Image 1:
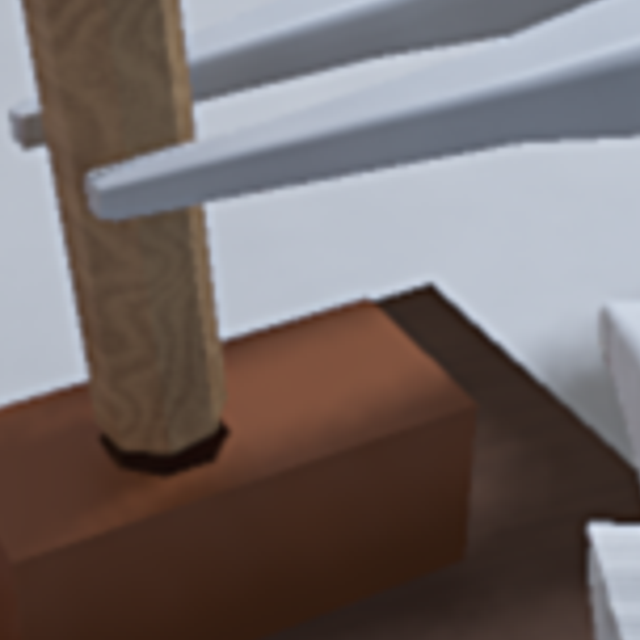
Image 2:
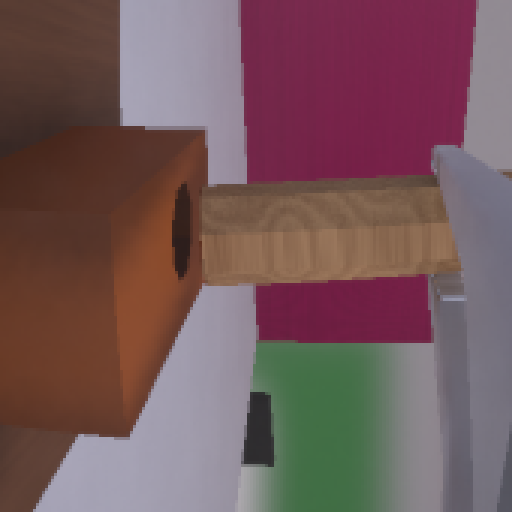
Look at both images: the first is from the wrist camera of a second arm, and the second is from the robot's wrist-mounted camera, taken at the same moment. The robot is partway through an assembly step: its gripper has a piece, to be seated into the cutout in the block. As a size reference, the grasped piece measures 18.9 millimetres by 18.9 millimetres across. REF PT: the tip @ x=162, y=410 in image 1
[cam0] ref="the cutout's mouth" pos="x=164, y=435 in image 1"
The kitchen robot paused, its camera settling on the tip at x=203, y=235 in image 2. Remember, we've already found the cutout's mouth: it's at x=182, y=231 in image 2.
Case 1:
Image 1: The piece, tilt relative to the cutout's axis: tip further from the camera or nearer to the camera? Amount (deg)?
5° further
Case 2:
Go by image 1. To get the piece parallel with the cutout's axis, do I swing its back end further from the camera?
yes
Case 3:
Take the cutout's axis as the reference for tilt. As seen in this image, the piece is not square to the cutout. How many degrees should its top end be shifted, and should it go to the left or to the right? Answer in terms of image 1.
4 degrees, to the right
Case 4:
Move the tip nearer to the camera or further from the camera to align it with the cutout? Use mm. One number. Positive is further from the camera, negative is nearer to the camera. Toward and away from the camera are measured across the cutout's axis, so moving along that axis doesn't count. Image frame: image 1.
-1
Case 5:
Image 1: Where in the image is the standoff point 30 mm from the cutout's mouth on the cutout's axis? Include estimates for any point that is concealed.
x=158, y=273
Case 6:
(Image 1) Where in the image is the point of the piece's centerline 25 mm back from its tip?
x=143, y=284
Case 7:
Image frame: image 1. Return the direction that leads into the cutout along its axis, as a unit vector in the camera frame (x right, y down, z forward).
[-0.03, 0.85, 0.52]
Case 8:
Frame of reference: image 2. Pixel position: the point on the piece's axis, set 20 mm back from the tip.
x=302, y=231
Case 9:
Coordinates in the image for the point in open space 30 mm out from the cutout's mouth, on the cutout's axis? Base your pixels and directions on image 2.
x=331, y=235
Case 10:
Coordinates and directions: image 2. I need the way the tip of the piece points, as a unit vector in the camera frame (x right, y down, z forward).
[-1.00, 0.04, -0.09]
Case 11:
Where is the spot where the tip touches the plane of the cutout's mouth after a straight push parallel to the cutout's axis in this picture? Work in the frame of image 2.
x=182, y=235
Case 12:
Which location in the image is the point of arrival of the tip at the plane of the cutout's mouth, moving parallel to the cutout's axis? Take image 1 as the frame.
x=163, y=432
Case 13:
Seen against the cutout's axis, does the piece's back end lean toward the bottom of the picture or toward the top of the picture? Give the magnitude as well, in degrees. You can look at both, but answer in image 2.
4° up
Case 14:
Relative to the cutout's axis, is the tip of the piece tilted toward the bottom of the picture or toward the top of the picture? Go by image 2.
down
